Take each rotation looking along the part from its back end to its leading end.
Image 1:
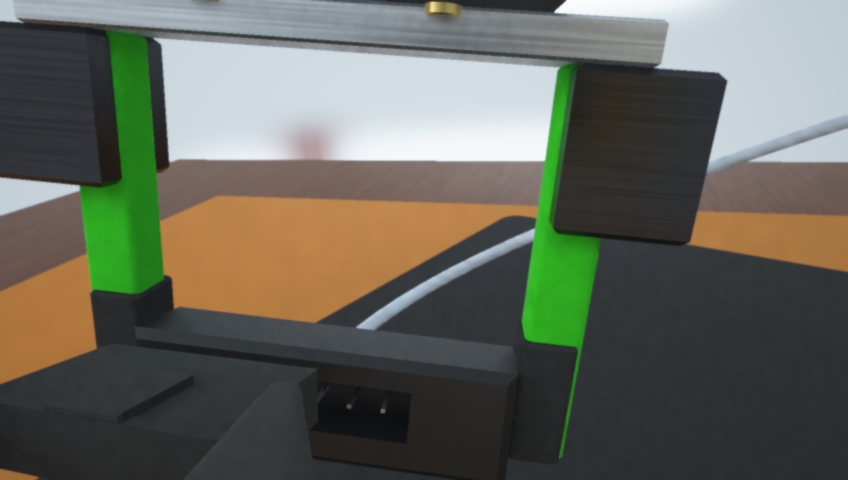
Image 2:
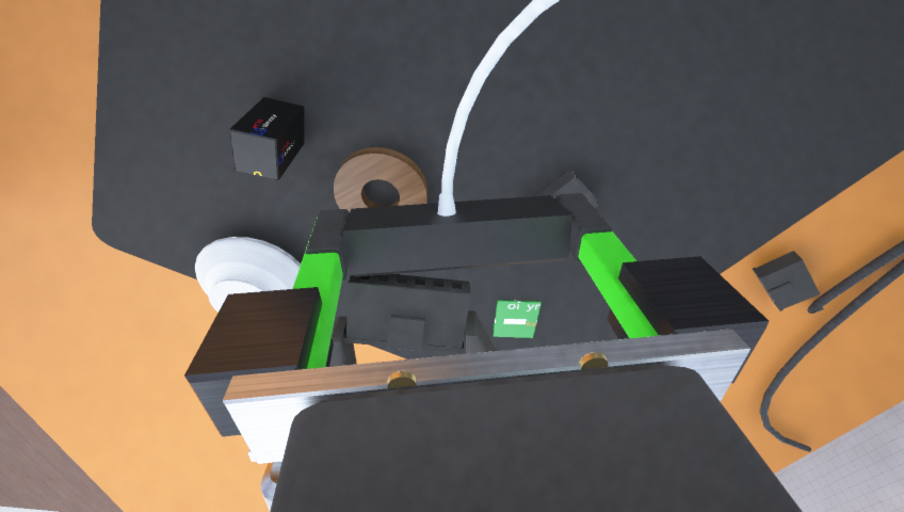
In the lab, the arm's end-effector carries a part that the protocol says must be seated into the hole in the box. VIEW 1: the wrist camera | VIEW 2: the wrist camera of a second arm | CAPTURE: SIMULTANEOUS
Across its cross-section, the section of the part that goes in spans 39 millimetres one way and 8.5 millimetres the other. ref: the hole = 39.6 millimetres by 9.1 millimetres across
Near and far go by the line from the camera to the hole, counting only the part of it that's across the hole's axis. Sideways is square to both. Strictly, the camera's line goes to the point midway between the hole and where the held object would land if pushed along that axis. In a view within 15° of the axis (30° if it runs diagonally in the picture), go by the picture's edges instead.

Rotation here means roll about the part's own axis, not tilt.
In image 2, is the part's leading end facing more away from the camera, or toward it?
Toward
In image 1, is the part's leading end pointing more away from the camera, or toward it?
Away
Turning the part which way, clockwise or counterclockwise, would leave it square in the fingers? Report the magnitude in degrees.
0.0°
